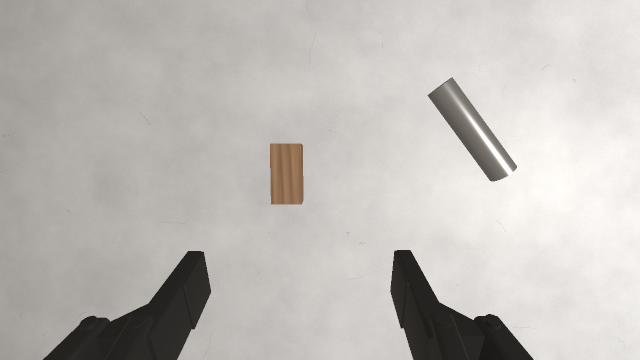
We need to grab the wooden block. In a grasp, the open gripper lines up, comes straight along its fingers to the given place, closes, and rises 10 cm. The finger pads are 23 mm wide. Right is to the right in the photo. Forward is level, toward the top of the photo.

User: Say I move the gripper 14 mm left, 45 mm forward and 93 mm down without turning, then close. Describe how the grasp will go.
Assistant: It's held firmly, and lifts cleanly.

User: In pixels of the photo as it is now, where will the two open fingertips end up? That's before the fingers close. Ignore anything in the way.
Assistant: (234, 168) and (345, 167)

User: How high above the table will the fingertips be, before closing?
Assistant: 11 mm

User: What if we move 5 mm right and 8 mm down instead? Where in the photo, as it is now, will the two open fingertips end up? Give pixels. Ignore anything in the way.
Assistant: (225, 266) and (399, 265)

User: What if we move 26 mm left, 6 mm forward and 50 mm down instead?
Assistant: (194, 232) and (329, 231)

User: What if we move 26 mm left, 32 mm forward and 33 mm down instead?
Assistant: (181, 192) and (331, 191)

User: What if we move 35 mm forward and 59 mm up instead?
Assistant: (120, 216) and (446, 214)
